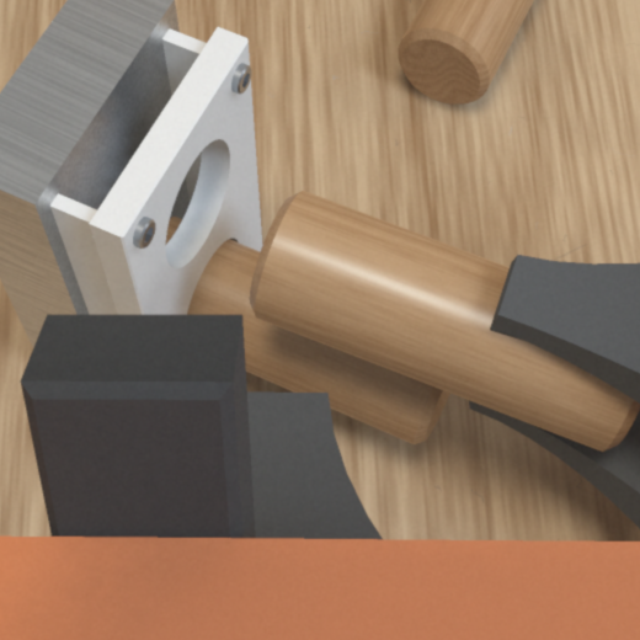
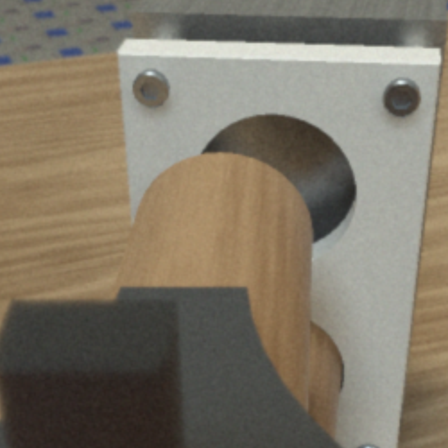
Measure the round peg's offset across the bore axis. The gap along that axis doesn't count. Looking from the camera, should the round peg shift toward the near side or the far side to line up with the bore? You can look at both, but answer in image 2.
Far side
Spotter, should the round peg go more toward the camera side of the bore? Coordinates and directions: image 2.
No
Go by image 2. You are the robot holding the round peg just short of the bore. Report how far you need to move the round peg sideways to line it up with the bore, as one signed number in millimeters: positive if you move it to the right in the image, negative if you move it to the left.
+6 mm
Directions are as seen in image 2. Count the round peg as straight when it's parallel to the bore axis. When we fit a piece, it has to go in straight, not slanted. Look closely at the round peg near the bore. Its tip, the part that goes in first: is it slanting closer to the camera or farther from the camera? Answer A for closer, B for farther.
A
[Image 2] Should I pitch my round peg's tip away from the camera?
Yes.
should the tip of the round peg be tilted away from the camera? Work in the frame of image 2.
yes
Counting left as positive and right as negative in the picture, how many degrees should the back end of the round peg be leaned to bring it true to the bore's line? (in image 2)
5°
